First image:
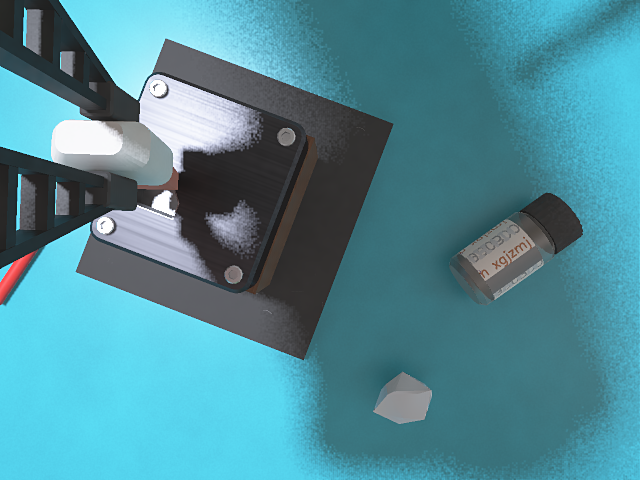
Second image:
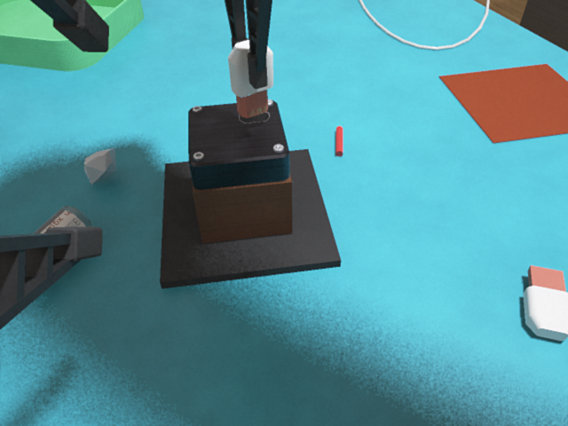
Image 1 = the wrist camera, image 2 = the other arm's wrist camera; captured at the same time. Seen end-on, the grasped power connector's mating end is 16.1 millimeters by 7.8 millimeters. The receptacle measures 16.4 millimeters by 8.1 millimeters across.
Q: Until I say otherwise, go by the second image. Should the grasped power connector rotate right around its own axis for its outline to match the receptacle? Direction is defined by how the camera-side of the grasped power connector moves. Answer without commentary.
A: No

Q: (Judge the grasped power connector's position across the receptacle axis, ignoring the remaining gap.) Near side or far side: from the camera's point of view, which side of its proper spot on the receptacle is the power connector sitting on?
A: Near side

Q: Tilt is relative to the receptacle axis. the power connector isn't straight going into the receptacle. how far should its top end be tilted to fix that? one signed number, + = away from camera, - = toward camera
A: +5°

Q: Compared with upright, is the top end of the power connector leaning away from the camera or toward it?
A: toward
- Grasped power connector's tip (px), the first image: (149, 175)
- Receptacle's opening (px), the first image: (151, 196)
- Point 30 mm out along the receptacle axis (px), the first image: (107, 185)
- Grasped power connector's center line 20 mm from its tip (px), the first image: (123, 159)
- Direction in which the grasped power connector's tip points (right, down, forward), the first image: [-0.01, 0.09, 1.00]
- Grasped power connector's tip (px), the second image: (254, 111)
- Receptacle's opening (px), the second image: (254, 117)
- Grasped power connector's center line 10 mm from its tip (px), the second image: (253, 95)
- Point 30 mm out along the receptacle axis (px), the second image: (251, 68)
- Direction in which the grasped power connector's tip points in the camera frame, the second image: [0.01, 0.65, 0.76]
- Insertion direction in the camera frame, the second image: [0.02, 0.71, 0.70]
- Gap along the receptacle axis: 7.9 mm
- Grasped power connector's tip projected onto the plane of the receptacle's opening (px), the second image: (254, 123)
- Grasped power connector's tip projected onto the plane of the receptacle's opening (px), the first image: (159, 179)

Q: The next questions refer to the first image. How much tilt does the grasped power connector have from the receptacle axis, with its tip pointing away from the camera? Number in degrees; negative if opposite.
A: 0
